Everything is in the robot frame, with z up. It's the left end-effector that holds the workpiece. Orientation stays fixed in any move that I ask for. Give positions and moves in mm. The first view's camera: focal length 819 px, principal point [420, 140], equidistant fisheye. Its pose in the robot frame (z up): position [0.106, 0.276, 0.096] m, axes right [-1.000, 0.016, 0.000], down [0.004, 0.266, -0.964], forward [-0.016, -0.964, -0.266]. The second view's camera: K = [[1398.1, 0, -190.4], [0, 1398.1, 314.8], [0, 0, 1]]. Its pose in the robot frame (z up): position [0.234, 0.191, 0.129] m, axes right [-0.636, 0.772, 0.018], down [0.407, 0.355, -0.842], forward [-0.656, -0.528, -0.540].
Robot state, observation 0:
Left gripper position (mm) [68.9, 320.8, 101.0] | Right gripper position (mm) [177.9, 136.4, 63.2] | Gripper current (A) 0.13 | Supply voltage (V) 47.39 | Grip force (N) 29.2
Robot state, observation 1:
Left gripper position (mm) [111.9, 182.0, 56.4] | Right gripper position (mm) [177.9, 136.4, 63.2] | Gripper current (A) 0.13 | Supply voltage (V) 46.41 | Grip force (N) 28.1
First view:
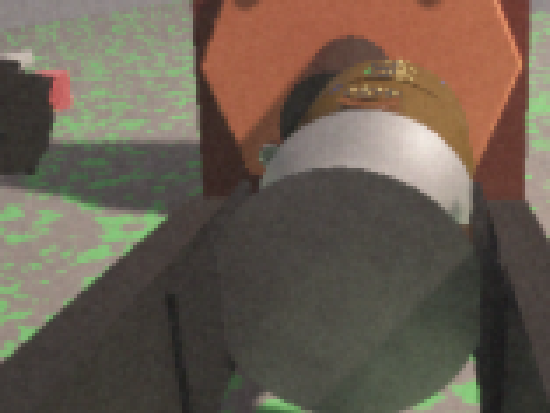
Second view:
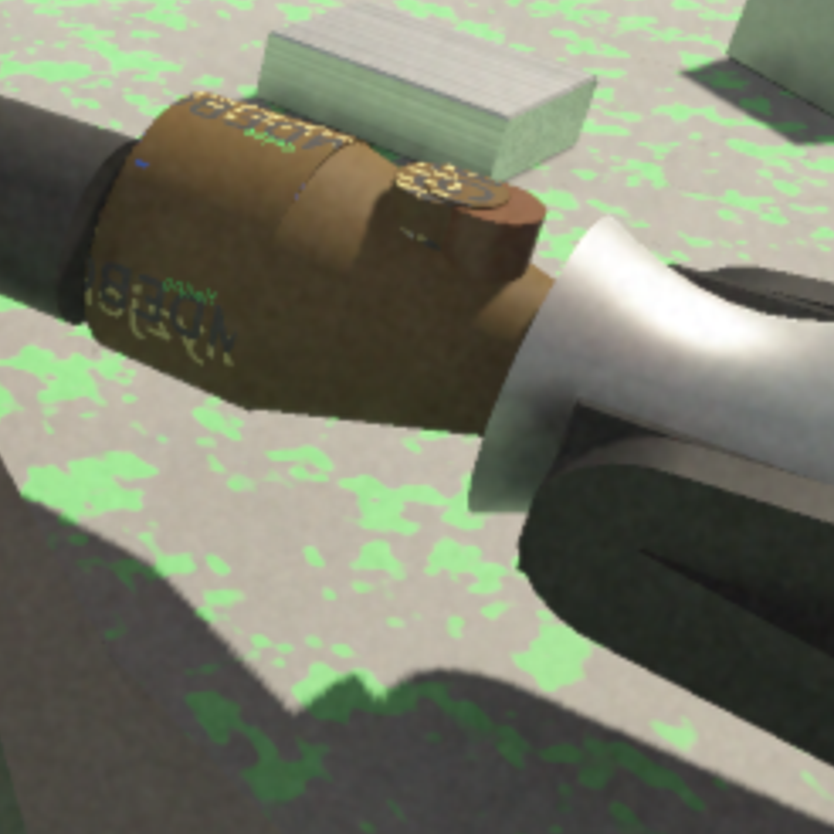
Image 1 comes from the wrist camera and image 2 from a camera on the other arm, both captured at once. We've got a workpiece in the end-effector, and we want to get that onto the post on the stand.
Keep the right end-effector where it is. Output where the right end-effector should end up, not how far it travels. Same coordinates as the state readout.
[177.9, 136.4, 63.2]
